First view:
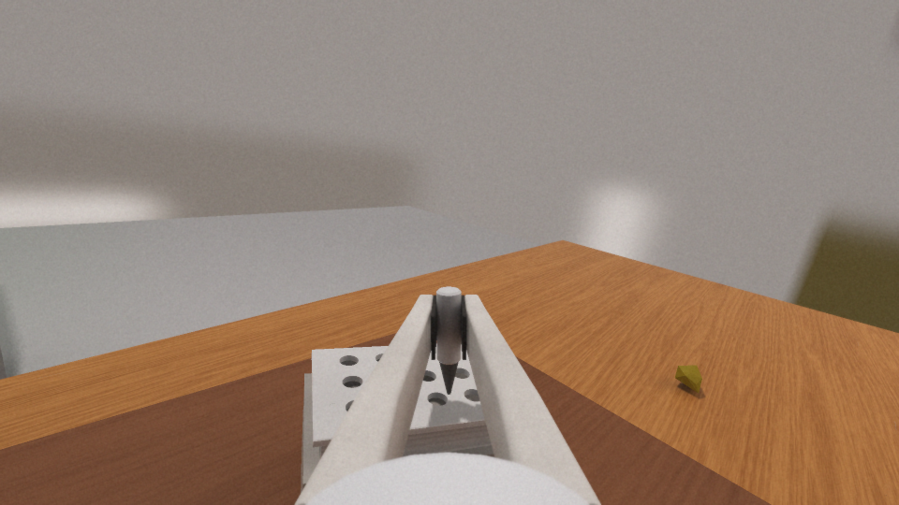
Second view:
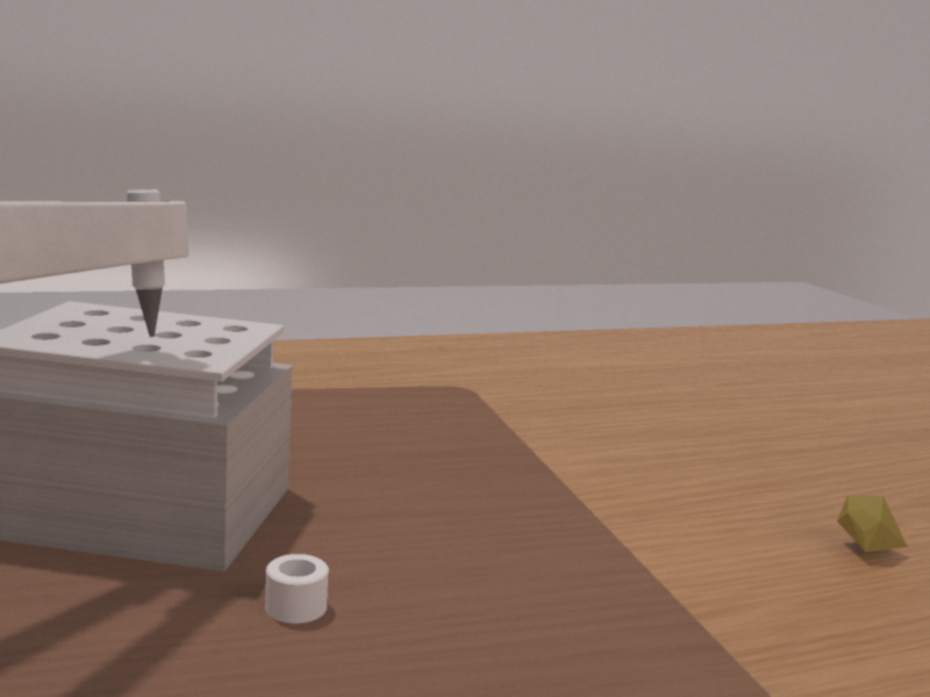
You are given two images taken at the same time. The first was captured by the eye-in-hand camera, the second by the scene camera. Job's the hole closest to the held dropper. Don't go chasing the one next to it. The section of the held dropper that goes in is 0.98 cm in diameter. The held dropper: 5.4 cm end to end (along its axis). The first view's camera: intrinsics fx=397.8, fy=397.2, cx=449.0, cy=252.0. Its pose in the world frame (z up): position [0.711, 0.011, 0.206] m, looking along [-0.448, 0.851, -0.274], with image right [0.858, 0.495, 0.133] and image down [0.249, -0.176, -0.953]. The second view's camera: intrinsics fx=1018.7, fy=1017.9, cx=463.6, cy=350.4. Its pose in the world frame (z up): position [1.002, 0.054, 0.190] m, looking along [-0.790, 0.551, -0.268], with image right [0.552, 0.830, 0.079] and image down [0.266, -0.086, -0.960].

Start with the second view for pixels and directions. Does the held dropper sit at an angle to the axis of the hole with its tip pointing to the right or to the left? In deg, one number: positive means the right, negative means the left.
3
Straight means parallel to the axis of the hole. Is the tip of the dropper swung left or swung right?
It's swung right.
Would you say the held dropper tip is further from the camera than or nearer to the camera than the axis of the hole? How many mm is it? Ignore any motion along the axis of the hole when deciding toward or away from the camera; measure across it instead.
Nearer, 5.3 mm
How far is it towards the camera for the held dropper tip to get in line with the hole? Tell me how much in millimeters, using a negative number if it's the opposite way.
-5.3
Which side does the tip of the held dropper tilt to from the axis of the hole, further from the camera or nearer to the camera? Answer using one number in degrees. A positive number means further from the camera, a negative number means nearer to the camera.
-8
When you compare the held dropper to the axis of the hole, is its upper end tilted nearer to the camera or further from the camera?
Further
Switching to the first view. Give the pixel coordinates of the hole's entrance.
[437, 398]
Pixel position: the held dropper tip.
[448, 393]
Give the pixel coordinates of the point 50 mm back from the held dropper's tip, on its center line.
[448, 297]
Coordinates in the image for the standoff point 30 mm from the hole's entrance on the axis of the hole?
[445, 346]
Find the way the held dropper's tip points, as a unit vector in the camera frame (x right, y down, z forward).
[0.00, 0.98, 0.22]
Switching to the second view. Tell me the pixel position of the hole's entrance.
[146, 348]
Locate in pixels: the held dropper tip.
[152, 337]
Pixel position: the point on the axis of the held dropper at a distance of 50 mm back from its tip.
[143, 199]
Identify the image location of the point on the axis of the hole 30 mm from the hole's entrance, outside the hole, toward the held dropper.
[146, 269]
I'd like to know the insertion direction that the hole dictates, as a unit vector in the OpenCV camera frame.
[-0.08, 0.96, 0.27]
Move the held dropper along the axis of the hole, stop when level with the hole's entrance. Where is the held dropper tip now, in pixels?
[152, 352]
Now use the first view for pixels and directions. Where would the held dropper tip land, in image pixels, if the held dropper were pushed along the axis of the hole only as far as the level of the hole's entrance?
[447, 403]
